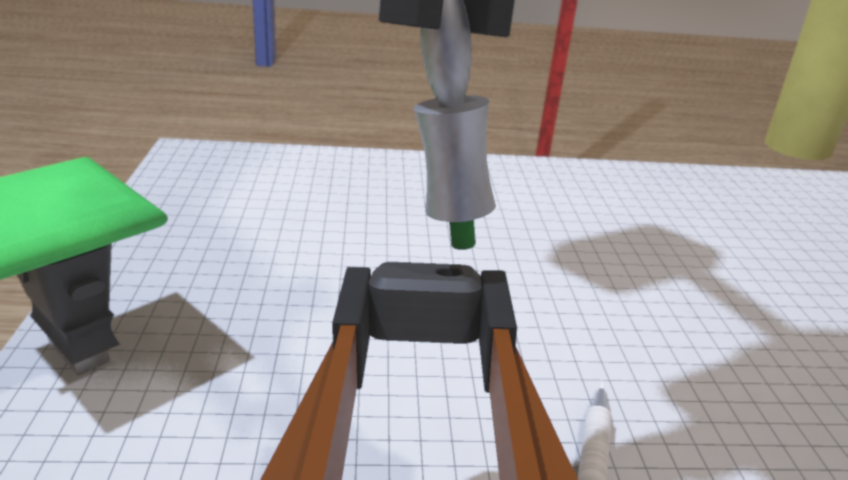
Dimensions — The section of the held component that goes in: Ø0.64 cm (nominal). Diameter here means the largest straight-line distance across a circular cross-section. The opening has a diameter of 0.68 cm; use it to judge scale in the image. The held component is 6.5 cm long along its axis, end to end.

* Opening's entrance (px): [449, 271]
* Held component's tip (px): [463, 245]
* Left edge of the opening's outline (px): [436, 271]
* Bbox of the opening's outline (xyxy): [436, 267, 462, 276]
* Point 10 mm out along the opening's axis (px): [450, 234]
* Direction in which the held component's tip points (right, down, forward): [0.10, 0.91, 0.41]
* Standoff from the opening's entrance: 7 mm
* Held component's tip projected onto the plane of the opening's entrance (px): [462, 270]
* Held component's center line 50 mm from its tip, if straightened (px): [472, 42]
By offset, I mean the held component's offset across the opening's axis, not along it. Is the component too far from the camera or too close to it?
Too far from the camera, by 1 mm.
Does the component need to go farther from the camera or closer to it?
Closer to the camera, by 1 mm.
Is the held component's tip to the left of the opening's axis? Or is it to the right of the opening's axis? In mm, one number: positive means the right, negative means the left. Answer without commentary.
3
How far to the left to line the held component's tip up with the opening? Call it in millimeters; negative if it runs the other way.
3
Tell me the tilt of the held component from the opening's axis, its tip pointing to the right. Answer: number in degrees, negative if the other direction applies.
7
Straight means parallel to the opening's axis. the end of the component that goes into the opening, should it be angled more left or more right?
left
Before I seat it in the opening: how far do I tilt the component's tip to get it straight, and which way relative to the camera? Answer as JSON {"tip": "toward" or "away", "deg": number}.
{"tip": "toward", "deg": 8}
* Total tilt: 11°
